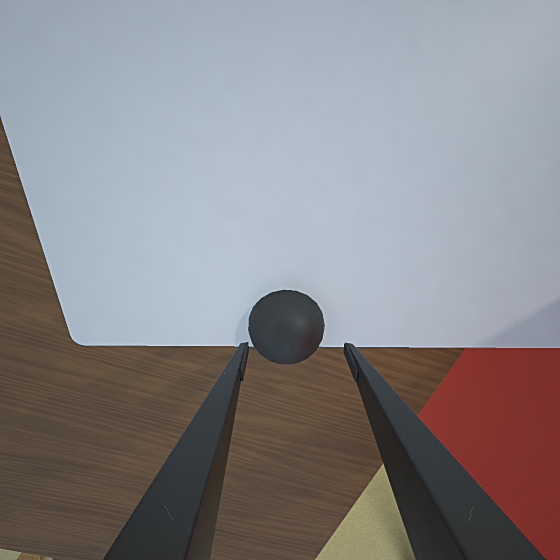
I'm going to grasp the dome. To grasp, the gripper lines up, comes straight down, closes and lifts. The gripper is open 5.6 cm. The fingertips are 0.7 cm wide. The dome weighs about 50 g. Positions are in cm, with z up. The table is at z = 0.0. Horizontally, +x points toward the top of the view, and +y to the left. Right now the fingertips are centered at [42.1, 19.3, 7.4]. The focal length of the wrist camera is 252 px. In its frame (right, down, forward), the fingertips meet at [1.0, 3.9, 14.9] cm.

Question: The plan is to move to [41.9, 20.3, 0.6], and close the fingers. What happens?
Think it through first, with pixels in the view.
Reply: Open fingertips: [246, 300] and [312, 301]
Their height above the table: 0.6 cm
Way in: a finger hits the dome at [313, 308].
Answer: A finger hits the dome on the way in.
